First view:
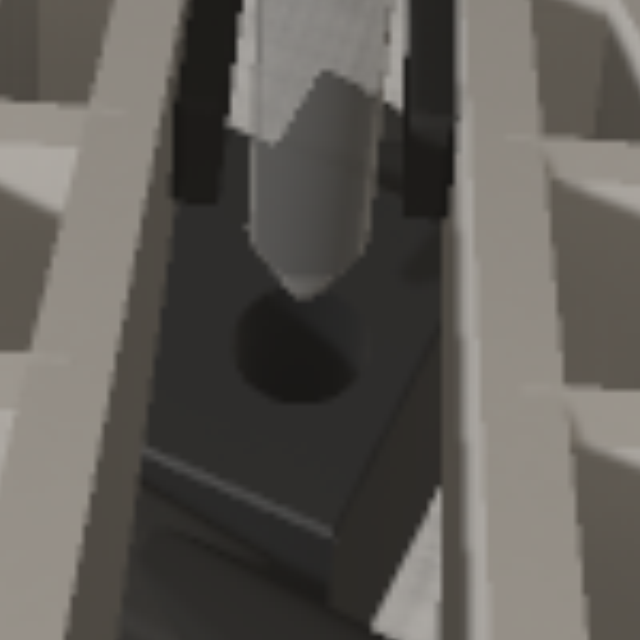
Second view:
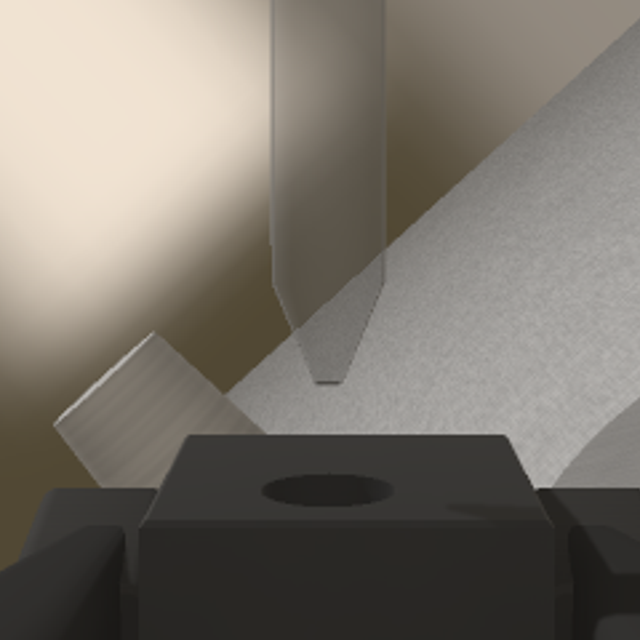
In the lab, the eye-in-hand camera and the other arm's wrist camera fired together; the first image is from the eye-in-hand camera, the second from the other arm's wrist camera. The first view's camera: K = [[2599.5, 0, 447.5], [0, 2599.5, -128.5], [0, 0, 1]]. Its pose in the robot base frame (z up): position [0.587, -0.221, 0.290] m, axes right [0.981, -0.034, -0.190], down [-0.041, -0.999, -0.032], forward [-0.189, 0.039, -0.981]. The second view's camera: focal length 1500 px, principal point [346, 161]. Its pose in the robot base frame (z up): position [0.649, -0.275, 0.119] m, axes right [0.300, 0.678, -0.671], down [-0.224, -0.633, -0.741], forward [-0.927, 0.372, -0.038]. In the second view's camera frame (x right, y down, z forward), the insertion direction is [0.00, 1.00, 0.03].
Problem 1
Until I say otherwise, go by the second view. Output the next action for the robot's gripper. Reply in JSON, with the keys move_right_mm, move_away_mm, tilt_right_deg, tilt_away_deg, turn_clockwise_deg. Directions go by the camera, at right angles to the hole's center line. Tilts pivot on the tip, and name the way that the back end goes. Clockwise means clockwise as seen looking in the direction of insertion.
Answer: {"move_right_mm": 0.0, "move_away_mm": 0.0, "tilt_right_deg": 0, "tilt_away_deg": 0, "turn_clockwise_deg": 0}
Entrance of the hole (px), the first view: [300, 344]
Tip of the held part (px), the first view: [304, 286]
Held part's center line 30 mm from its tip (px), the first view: [322, 39]
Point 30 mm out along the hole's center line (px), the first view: [316, 112]
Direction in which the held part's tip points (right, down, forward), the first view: [-0.08, 0.66, 0.75]
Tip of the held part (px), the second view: [328, 383]
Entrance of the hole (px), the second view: [328, 489]
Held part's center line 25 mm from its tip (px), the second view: [328, 56]
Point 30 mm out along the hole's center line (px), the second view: [328, 98]
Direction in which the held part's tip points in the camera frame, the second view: [0.00, 1.00, 0.03]
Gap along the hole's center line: 8 mm
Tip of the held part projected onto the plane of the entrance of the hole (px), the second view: [328, 489]
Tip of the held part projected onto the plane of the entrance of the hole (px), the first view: [300, 344]
